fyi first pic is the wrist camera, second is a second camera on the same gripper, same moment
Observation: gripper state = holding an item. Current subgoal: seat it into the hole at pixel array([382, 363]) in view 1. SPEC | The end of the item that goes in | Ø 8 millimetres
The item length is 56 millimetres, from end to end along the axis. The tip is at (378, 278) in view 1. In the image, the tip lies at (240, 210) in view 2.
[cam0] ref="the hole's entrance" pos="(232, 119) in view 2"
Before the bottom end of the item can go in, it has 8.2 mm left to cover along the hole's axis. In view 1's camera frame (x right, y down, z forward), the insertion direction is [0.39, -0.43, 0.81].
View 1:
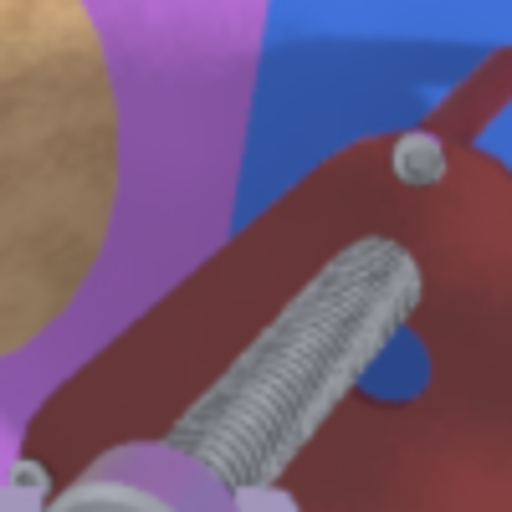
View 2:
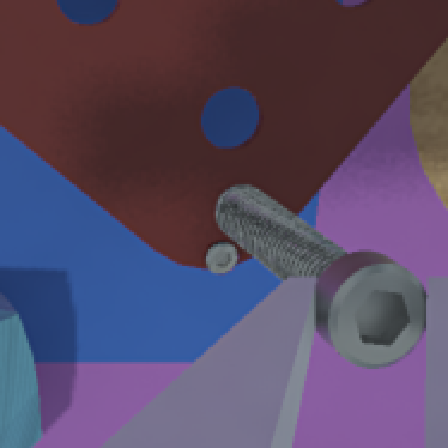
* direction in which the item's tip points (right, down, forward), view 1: [0.39, -0.43, 0.81]
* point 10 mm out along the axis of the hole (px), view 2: (252, 130)
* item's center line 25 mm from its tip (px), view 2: (295, 251)
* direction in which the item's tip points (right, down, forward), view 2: [-0.40, -0.15, 0.91]
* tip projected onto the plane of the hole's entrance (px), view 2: (224, 198)
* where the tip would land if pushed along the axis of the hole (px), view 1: (405, 248)
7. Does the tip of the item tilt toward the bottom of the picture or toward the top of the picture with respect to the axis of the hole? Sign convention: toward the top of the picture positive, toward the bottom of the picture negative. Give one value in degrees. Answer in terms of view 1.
0.0
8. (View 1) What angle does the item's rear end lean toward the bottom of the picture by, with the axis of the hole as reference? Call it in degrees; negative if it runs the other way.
0.0
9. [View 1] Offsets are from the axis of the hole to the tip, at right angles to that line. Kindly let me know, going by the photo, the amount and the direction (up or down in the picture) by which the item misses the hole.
Up, 12.0 mm
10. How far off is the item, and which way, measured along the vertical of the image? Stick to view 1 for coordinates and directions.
12.0 mm toward the top
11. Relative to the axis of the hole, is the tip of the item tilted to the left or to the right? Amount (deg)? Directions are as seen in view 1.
0.0°
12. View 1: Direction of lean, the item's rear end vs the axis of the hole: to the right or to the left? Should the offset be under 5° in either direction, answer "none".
none
